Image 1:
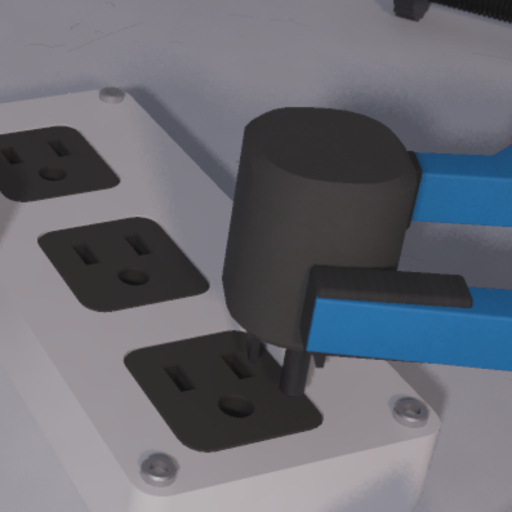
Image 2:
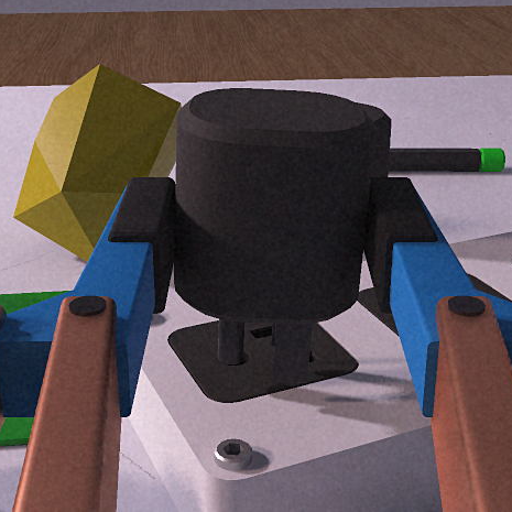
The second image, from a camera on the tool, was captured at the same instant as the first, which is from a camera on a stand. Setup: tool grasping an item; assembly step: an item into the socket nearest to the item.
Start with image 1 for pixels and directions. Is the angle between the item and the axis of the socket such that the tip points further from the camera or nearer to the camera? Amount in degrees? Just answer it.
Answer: nearer, 3°

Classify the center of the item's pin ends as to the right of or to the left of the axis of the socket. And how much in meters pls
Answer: right, 0.0117 m

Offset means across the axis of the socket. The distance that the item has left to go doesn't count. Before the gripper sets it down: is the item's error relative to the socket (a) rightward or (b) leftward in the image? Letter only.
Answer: a

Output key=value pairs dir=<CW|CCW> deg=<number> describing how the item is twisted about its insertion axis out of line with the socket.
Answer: dir=CW deg=24

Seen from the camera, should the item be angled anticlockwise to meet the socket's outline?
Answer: Yes
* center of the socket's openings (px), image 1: [221, 386]
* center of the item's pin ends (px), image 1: [287, 372]
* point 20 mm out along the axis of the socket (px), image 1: [234, 303]
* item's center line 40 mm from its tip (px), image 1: [321, 189]
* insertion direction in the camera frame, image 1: [-0.02, 0.85, 0.53]
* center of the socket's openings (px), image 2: [261, 350]
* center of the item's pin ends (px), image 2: [261, 361]
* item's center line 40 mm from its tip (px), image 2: [273, 160]
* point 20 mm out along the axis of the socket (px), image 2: [261, 260]
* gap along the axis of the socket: 0.0047 m
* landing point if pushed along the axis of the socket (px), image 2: [261, 382]
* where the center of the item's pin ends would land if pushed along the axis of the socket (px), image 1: [283, 391]
